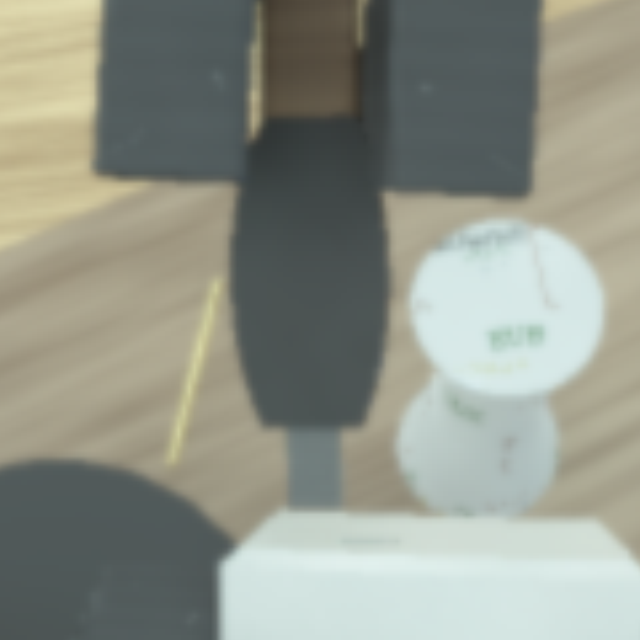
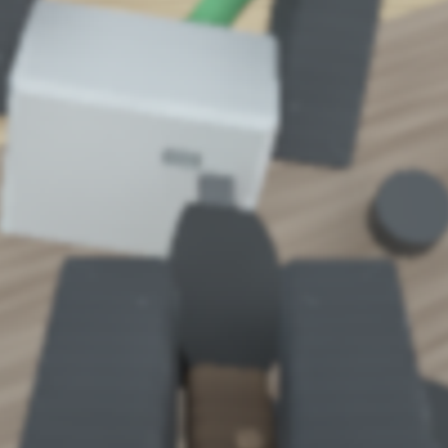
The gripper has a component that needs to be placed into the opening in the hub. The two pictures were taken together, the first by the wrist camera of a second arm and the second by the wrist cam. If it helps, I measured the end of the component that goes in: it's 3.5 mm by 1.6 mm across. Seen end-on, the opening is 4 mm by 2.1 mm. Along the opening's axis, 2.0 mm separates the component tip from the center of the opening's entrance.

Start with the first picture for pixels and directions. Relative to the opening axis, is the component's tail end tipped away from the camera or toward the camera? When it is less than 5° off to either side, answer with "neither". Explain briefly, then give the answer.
Tip at (315, 508)
30 mm back along its center line: (310, 55)
If it were straight, that would be at (332, 55)
The difference has a component of 0.8 px away from the camera
At about 3.52 px/mm, that's 0.8 / 3.52 = 0.2 mm
Its tail end leans asin(0.2 / 30) = 0° that way
So: neither

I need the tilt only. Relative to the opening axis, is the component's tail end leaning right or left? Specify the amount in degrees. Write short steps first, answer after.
Tip at (315, 508)
30 mm back along its center line: (310, 55)
If it were straight, that would be at (332, 55)
The difference has a component of 22.6 px left
At about 14.91 px/mm, that's 22.6 / 14.91 = 1.5 mm
Its tail end leans asin(1.5 / 30) = 3° that way, so its tip points right
So: Left, 3°

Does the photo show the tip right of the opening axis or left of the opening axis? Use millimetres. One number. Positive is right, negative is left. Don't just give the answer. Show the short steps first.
Tip at (315, 508), opening at (368, 541)
Gap along the axis ≈ 2.0 mm
Pushed straight in, it lands at (315, 538)
Its miss has a component of 53.1 px left
Scale that way ≈ 15.31 px/mm
Offset = 53.1 / 15.31 = 3.5 mm
So: -3.5
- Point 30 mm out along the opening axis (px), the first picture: (383, 85)
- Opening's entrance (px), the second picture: (181, 158)
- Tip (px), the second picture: (215, 179)
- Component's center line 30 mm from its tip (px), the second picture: (228, 430)
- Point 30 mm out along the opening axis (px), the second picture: (166, 399)
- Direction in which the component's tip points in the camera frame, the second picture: [-0.04, -0.52, 0.86]
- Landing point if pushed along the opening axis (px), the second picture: (216, 166)
